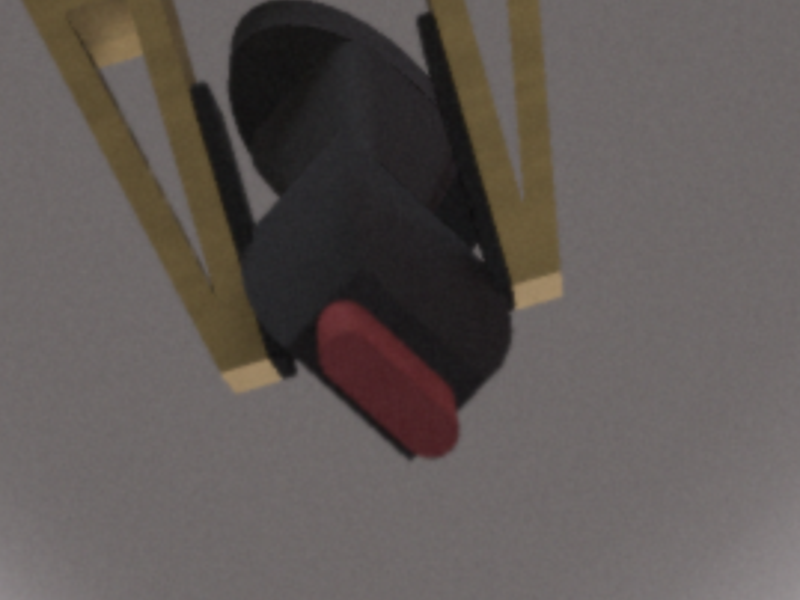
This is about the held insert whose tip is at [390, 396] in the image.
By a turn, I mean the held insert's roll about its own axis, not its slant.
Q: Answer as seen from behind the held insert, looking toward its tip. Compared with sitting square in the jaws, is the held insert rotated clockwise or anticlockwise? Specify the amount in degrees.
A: 31 deg clockwise

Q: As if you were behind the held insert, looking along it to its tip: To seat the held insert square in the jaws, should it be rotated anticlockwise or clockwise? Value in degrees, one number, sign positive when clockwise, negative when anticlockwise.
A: -31

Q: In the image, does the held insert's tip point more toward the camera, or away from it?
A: Toward

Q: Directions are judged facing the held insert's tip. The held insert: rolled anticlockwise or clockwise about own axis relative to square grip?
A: Anticlockwise
